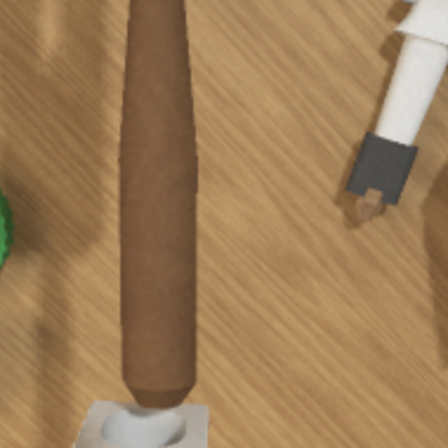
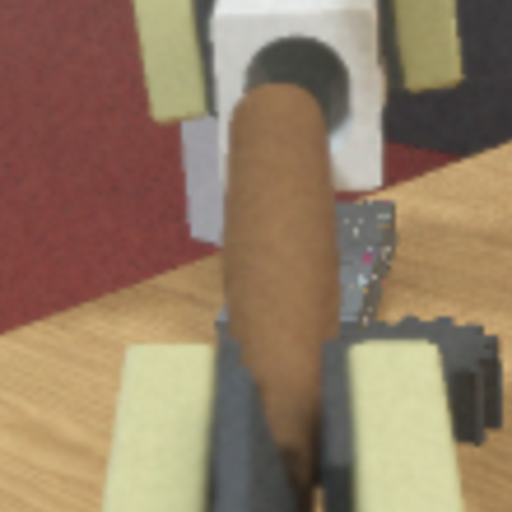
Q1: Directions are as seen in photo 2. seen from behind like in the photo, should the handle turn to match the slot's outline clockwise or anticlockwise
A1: clockwise
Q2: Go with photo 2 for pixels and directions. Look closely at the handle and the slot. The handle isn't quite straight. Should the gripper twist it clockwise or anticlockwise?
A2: clockwise
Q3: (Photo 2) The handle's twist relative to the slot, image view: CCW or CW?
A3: CCW
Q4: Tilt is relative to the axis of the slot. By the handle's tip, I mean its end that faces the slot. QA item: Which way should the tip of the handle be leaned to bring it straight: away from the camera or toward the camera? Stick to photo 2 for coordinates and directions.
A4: The tip should be leaned 5° away from the camera.
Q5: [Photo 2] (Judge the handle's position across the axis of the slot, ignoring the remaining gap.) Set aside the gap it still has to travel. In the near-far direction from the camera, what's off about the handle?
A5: It's too far from the camera.
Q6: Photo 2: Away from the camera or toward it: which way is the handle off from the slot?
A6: away
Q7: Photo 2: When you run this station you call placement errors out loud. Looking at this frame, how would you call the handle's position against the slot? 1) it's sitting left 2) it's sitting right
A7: 1
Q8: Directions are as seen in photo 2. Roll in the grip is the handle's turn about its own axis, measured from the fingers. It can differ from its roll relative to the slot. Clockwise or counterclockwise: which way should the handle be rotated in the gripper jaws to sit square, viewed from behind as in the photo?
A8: Clockwise
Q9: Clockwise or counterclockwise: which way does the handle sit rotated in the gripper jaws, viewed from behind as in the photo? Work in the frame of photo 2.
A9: Counterclockwise
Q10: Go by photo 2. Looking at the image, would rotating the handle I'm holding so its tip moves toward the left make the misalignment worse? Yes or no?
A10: Yes
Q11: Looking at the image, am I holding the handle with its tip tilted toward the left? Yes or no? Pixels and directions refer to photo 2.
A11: Yes
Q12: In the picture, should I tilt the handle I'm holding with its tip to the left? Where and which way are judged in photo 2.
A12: No
